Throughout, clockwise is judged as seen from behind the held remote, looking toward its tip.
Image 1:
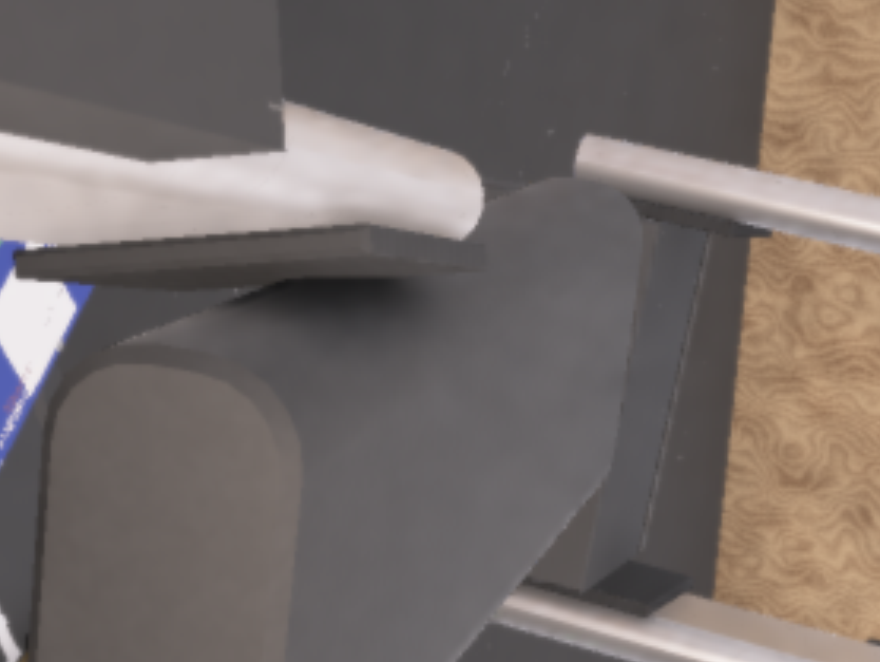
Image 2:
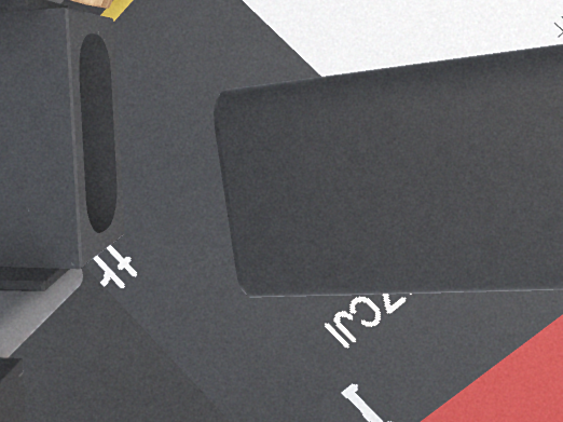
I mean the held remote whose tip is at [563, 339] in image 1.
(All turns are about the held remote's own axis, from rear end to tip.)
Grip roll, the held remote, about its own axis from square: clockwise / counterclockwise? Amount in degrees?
Clockwise, 13°

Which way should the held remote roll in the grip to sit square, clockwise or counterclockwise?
Counterclockwise

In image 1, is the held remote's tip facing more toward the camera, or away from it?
Away
